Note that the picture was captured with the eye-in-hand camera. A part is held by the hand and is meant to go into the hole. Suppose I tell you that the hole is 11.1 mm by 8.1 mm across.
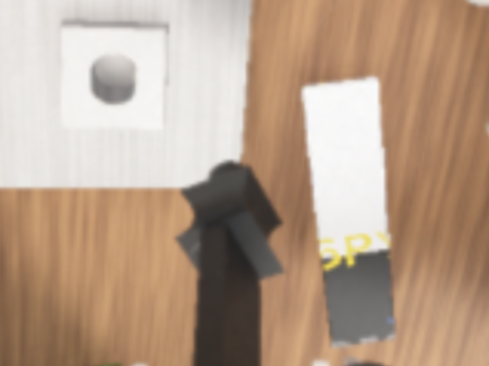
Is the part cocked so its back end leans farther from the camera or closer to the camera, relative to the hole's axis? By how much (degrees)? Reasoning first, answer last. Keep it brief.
If it were straight, the part would be seen about 40° from end-on
It's seen about 43° from end-on
Its back end leans 43 - 40 = 3° farther from the camera, so its tip points closer to the camera
Final answer: Farther, 3°

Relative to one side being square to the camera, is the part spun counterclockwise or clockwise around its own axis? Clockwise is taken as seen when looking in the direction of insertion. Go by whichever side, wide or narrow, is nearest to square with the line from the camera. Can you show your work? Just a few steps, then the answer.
Across its tip, its midline runs from (214, 187) to (250, 174)
Square to the camera, that would run from (212, 181) to (252, 180)
So it's rolled about 25° counterclockwise
Final answer: Counterclockwise

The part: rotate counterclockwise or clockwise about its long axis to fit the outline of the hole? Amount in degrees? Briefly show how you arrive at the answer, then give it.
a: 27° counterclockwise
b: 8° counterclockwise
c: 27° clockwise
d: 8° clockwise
Across its tip, its midline runs from (214, 187) to (250, 174)
Matched to the hole, that would run from (213, 181) to (252, 181)
So it's rolled about 27° counterclockwise
Final answer: c

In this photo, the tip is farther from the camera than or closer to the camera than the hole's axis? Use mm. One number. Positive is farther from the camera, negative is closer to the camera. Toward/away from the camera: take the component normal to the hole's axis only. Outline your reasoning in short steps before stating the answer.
Tip at (232, 181), hole at (113, 80)
Gap along the axis ≈ 23.2 mm
Pushed straight in, it lands at (234, 99)
Its miss has a component of 8.8 px farther from the camera
Scale that way ≈ 4.53 px/mm
Offset = 8.8 / 4.53 = 1.9 mm
Final answer: 1.9
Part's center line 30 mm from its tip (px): (229, 340)
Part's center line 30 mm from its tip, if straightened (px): (230, 330)
